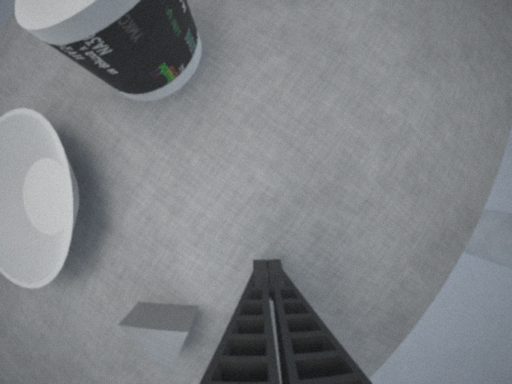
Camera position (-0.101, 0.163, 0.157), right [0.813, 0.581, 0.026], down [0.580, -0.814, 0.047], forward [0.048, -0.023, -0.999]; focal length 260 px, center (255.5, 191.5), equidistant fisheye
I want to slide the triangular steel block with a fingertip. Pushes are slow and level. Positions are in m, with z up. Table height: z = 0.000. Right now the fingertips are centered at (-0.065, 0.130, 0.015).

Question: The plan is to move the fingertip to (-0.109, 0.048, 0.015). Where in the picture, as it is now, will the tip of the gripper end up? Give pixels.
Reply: (138, 318)

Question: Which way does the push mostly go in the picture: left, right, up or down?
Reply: left

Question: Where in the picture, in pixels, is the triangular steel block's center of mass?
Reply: (164, 331)

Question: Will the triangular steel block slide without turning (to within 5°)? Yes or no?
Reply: No

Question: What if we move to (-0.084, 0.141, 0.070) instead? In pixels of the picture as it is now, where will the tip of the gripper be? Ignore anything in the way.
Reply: (252, 259)
